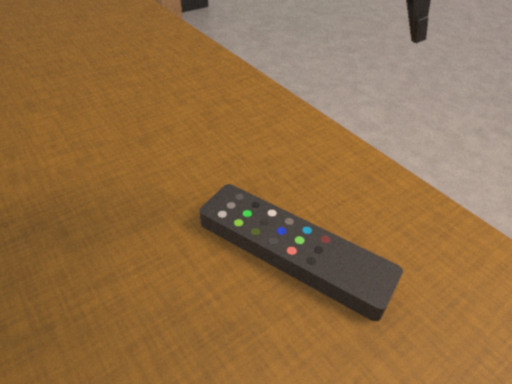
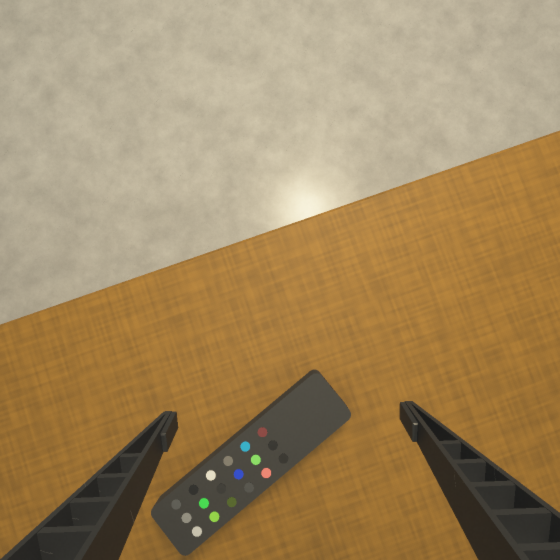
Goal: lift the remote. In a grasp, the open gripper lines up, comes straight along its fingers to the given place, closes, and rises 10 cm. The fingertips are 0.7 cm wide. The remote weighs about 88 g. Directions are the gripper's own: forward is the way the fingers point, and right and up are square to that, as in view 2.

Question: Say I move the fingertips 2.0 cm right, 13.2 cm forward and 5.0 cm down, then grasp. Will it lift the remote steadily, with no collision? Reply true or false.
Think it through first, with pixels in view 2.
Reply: Open fingertips: (257, 381) and (369, 376)
Their height above the table: 1.5 cm
Way in: clear.
The fingers overlap it by 0.3 cm from their tips.
They meet a corner or a slope.
That's too steep for friction to hold.
Answer: false
